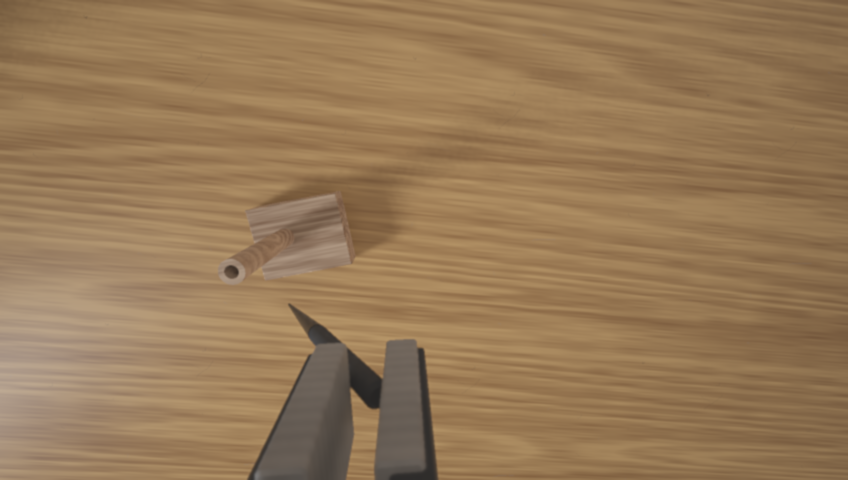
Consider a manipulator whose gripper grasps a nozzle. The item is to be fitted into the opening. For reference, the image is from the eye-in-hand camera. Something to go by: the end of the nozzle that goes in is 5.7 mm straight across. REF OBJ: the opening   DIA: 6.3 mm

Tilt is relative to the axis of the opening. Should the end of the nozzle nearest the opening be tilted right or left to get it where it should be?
right
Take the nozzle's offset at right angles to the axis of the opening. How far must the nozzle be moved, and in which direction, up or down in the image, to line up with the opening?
14.5 mm up
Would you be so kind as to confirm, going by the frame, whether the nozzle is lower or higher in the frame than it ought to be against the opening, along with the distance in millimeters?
Lower, 14.5 mm
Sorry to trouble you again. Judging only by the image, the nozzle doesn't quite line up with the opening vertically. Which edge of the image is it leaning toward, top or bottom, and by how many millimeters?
Bottom, 14.5 mm
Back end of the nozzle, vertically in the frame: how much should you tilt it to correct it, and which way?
8.6°, down
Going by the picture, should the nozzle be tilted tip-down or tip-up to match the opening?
tip-up
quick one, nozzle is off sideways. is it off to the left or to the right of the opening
to the right
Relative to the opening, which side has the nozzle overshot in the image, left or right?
Right
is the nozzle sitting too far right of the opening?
yes
